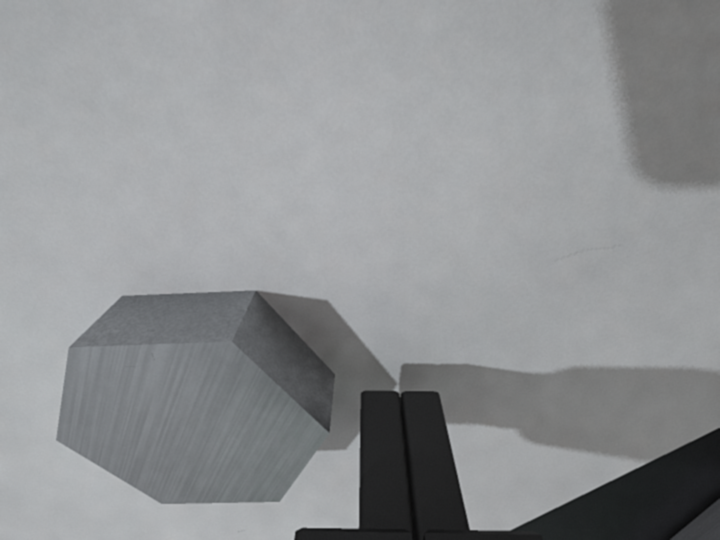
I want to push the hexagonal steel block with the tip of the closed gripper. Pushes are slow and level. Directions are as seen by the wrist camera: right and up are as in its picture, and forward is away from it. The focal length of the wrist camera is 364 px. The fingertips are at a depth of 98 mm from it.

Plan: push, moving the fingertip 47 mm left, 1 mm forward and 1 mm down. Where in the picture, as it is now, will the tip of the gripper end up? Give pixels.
(226, 410)

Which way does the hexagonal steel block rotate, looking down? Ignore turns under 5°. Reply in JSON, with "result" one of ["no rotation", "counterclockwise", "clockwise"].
{"result": "no rotation"}

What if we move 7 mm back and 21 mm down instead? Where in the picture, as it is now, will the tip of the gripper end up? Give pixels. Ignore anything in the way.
(401, 505)

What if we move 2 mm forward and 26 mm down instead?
(397, 499)

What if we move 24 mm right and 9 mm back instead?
(499, 423)

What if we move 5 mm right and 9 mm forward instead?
(410, 395)
